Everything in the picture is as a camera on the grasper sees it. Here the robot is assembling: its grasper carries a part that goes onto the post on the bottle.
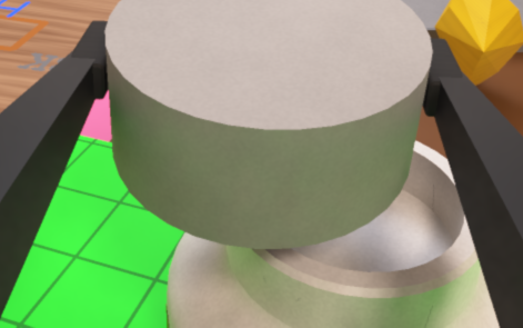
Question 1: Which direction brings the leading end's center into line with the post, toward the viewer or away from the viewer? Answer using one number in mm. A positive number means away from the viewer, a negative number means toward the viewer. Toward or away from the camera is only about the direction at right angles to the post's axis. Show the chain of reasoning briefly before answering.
Leading end at [263, 132], post at [356, 192]
Gap along the axis ≈ 12.0 mm
Pushed straight on, it lands at [260, 180]
Its miss has a component of 2.5 px away from the viewer
Scale that way ≈ 2.96 px/mm
Offset = 2.5 / 2.96 = 0.8 mm
Answer: -0.8

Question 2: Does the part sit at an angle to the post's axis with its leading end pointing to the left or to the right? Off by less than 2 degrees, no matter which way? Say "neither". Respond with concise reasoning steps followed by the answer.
Leading end at [263, 132]
20 mm back along its center line: [268, 51]
If it were straight, that would be at [267, 46]
The difference has a component of 2.0 px to the right
At about 5.09 px/mm, that's 2.0 / 5.09 = 0.4 mm
Its top leans asin(0.4 / 20) = 1° that way, so its leading end points to the left
Answer: neither

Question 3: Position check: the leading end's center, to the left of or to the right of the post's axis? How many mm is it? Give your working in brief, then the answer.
Leading end at [263, 132], post at [356, 192]
Gap along the axis ≈ 12.0 mm
Pushed straight on, it lands at [260, 180]
Its miss has a component of 96.7 px to the left
Scale that way ≈ 4.7 px/mm
Offset = 96.7 / 4.7 = 20.6 mm
Answer: 20.6 mm left

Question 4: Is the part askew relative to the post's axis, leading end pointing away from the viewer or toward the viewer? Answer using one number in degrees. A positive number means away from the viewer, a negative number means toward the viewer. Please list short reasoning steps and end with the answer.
If it were straight, the part would be seen about 56° from end-on
It's seen about 51° from end-on
Its top leans 56 - 51 = 5° toward the viewer, so its leading end points away from the viewer
Answer: 5

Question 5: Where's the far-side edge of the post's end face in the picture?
[355, 125]

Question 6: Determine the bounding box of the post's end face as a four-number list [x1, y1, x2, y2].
[233, 124, 483, 288]

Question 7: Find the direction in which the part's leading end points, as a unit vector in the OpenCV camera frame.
[-0.06, 0.88, 0.46]

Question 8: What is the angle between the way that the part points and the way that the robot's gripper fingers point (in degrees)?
84

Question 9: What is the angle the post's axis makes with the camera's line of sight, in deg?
53

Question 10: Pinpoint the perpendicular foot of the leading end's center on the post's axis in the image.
[362, 144]
